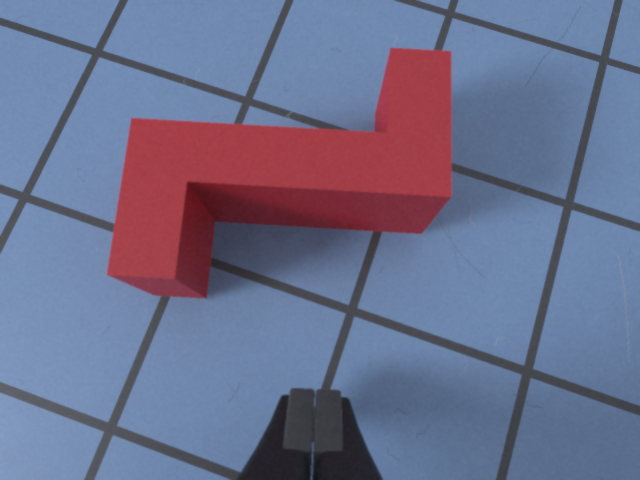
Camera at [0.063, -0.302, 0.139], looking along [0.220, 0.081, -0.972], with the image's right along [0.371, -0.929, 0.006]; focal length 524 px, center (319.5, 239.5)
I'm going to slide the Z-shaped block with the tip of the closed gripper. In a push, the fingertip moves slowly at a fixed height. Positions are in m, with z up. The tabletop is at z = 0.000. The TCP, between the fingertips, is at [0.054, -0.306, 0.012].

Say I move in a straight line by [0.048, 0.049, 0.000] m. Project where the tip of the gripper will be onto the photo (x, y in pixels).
[208, 156]

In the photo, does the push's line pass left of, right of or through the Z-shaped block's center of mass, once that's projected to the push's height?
Left of it

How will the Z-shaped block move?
It slides, and turns clockwise by about 25° (seen from above).
